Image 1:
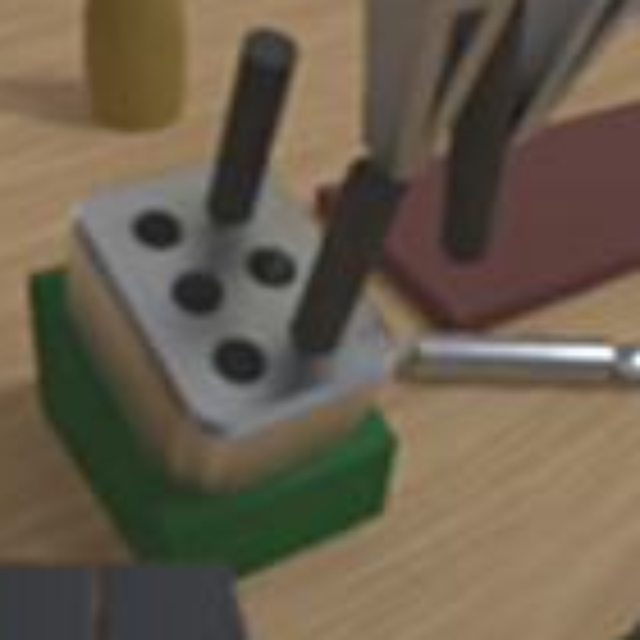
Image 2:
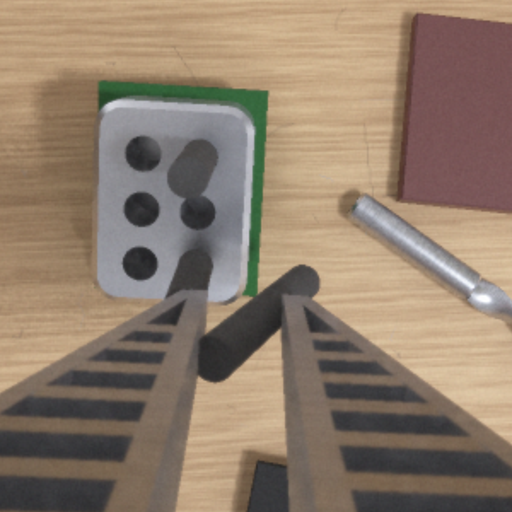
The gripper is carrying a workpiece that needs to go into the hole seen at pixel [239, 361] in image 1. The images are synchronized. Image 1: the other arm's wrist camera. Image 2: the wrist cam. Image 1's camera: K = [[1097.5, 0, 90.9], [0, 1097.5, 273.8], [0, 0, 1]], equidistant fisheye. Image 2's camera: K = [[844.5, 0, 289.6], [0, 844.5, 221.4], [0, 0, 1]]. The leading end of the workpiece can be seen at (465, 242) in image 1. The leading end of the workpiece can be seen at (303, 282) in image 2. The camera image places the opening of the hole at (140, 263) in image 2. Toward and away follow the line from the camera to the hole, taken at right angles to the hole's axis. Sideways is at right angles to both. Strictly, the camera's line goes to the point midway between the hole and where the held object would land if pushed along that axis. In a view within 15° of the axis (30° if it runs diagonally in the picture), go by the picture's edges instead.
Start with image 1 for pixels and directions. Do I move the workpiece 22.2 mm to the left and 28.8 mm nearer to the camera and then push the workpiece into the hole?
No. Swing the workpiece's tail end 11.4° to the right and 15.8° further from the camera, pivoting on its leading end. Then make that move, and guide it straight in.
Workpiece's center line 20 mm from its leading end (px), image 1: (474, 164)
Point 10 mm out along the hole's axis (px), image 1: (254, 318)
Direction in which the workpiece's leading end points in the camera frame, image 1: [0.23, 0.47, 0.85]
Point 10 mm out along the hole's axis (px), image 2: (133, 275)
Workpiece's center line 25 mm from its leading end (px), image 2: (265, 314)
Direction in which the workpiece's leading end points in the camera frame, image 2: [0.30, -0.17, 0.94]
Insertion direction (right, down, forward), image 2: [-0.04, -0.19, 0.98]
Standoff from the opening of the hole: 9.3 mm
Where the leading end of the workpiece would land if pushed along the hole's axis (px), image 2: (301, 271)
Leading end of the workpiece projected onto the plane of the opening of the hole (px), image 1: (444, 281)

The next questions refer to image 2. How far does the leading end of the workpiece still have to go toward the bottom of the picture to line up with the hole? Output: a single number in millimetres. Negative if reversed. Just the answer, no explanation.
-2.1
